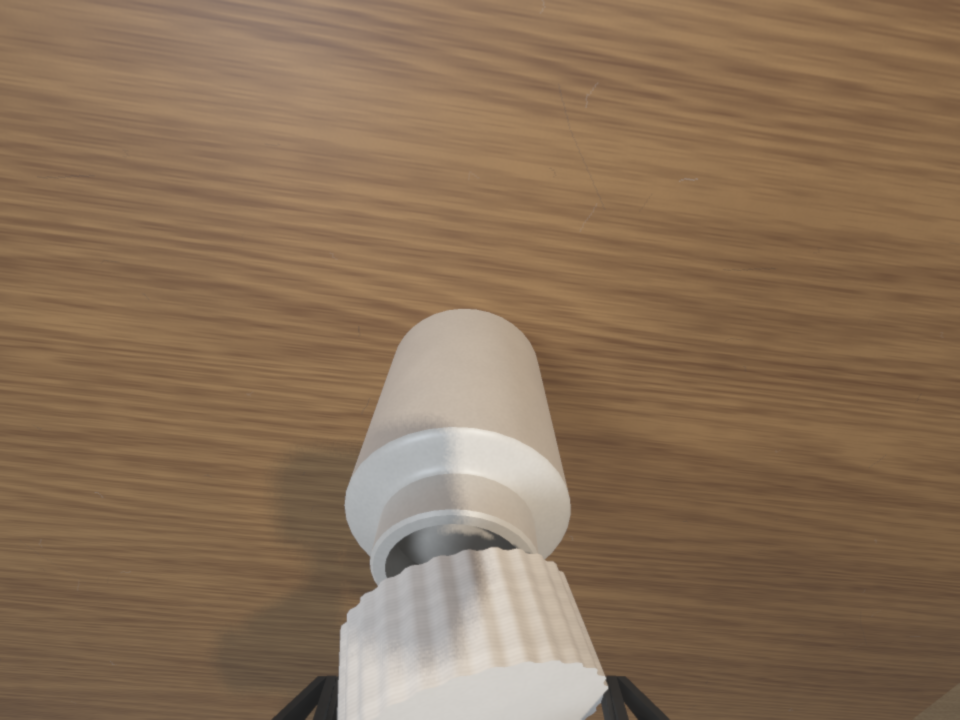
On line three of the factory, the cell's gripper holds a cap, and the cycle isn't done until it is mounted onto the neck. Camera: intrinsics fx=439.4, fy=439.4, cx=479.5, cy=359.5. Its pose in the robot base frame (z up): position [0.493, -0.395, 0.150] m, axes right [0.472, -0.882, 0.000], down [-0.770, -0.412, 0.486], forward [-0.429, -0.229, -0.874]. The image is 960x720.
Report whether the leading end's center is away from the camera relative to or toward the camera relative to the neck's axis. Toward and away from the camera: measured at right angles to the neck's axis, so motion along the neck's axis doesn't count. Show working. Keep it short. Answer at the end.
Leading end at (459, 619), neck at (455, 572)
Gap along the axis ≈ 12.5 mm
Pushed straight on, it lands at (461, 563)
Its miss has a component of 9.3 px toward the camera
Scale that way ≈ 2.84 px/mm
Offset = 9.3 / 2.84 = 3.3 mm
Answer: toward
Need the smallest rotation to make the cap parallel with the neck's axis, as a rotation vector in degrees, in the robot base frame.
[-13, -2, 0]
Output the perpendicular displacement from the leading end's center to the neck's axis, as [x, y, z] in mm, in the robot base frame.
[-3.6, -0.1, 0.0]
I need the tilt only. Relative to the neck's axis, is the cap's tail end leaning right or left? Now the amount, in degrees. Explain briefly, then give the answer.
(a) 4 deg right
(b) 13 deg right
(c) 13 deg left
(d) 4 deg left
Leading end at (459, 619)
10 mm back along its center line: (469, 675)
If it were straight, that would be at (457, 674)
The difference has a component of 12.4 px right
At about 5.54 px/mm, that's 12.4 / 5.54 = 2.2 mm
Its tail end leans asin(2.2 / 10) = 13° that way, so its leading end points left
Answer: b
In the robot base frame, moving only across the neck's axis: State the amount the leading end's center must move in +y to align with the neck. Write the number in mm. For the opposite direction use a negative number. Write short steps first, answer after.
Move right ≈ -1.4 mm, along [0.42, -0.91, 0.00]
Move away from the camera ≈ 3.3 mm, along [-0.91, -0.42, 0.00]
y: -1.4 × -0.91 + 3.3 × -0.42 = -0.1 mm
Answer: -0.1
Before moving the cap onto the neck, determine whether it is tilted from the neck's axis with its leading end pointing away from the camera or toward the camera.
toward
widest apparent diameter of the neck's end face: 164 px
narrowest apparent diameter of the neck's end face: 104 px
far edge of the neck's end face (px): (453, 620)
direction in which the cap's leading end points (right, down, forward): [-0.22, -0.54, 0.81]
